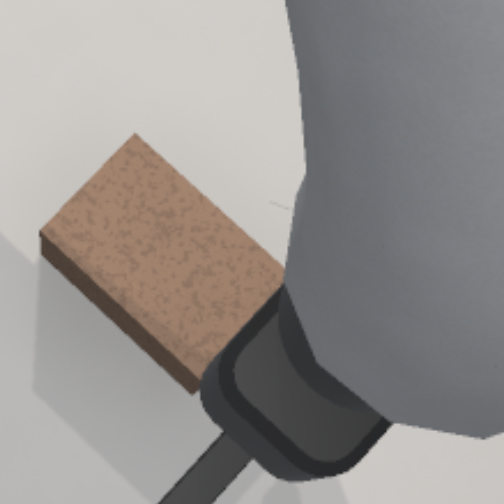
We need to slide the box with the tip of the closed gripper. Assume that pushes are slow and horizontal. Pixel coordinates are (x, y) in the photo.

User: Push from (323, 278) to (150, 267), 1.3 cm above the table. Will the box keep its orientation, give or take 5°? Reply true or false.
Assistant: false
